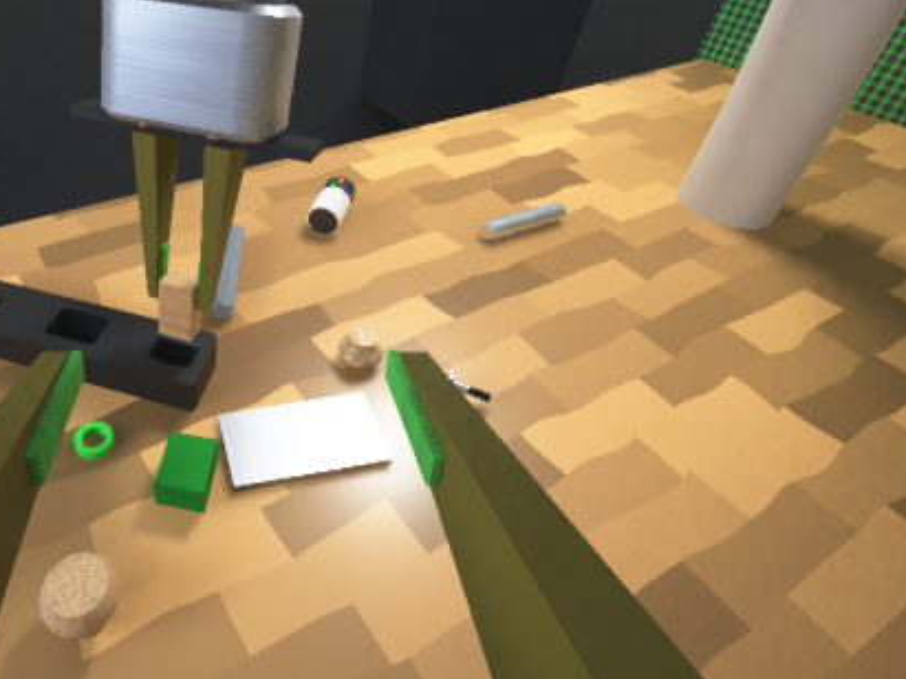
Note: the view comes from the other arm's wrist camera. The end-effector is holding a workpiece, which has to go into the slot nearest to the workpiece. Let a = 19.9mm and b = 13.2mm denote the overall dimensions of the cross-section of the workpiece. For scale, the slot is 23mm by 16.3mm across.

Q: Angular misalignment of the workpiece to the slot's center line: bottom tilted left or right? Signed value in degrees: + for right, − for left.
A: -3
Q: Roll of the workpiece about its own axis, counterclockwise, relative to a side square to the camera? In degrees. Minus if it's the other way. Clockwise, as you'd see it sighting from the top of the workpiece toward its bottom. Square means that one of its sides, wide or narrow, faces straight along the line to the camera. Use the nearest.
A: -23
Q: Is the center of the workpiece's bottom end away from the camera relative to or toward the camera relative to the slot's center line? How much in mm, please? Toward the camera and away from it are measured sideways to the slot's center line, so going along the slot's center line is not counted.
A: away, 6.5 mm
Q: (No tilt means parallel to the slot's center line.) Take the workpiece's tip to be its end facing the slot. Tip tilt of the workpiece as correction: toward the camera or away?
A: As correction, the tip should be tilted 6° away from the camera.
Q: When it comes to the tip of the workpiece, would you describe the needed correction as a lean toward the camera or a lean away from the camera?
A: Away
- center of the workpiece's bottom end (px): (179, 331)
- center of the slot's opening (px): (174, 350)
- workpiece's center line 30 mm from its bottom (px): (180, 288)
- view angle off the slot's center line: 43 degrees
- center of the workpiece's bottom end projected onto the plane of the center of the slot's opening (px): (179, 342)
